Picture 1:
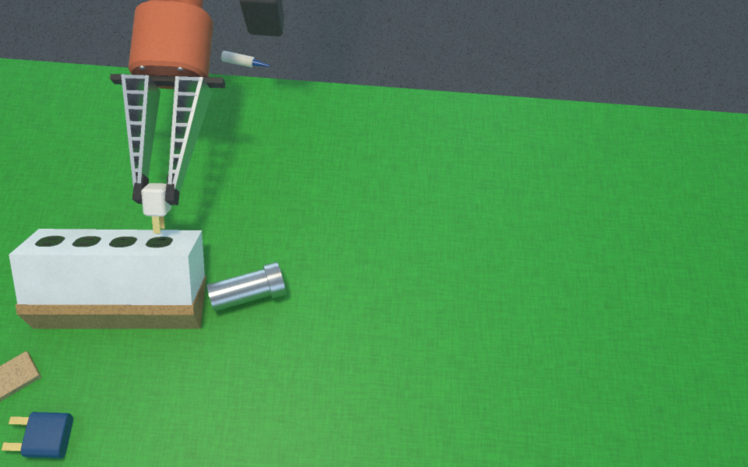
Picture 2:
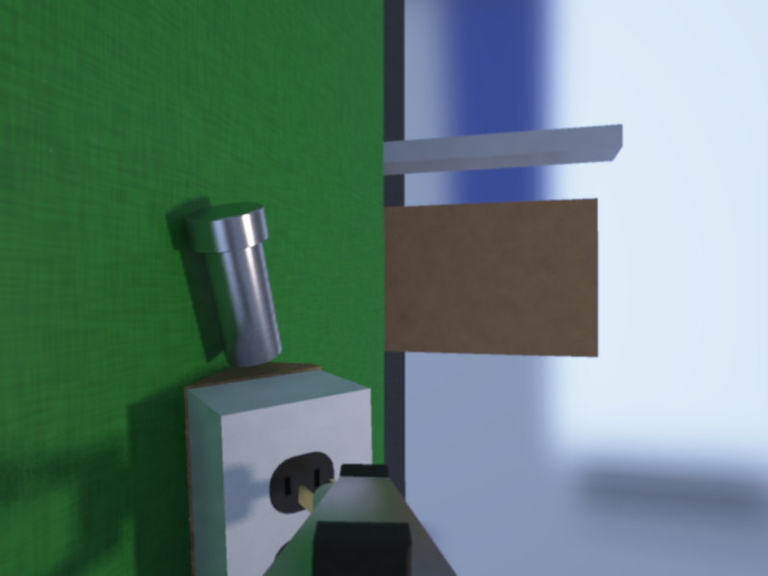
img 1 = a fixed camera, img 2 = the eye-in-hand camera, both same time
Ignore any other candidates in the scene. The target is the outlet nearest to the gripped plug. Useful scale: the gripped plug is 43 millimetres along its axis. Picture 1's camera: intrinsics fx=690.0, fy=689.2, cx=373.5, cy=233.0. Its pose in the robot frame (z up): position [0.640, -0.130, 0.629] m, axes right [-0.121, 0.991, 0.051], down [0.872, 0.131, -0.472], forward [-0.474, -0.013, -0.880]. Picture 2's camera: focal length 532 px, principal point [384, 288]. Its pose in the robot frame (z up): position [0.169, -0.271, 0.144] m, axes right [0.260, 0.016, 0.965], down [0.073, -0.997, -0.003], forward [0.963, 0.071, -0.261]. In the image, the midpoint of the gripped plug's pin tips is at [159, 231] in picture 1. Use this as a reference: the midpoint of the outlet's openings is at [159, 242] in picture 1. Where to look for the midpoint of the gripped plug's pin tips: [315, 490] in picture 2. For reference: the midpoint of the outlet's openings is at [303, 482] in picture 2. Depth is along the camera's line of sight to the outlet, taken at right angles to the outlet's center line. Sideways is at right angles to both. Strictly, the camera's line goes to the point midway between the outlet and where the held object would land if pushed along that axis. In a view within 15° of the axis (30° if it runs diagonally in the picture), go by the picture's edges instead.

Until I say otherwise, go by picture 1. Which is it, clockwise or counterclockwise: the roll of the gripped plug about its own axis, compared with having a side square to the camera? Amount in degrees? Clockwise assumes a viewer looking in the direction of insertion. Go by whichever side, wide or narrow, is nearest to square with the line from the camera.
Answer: Hard to tell from this view: somewhere between 42° clockwise and 13° clockwise. I'd look again from closer, or from another side.
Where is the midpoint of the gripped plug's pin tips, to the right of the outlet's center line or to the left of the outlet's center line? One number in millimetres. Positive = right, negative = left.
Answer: 0.7
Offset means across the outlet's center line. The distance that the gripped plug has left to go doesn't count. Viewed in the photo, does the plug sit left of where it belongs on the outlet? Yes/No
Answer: No
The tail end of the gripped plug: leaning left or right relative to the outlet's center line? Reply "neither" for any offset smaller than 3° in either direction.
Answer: neither
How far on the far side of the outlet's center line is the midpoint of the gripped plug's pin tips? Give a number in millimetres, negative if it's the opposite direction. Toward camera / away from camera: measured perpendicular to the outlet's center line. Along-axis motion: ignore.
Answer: -0.3
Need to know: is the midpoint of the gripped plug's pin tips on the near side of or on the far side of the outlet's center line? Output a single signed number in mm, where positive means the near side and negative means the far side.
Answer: 0.3
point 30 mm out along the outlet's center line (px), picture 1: [156, 211]
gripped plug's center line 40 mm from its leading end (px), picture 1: [155, 189]
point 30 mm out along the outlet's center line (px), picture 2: [340, 511]
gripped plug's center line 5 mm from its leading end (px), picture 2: [321, 494]
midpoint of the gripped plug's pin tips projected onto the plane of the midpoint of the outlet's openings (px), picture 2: [303, 480]
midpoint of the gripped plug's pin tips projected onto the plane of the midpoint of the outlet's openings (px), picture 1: [160, 242]
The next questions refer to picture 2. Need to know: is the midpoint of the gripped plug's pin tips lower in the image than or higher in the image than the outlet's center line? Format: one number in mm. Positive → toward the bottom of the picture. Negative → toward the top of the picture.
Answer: -0.6
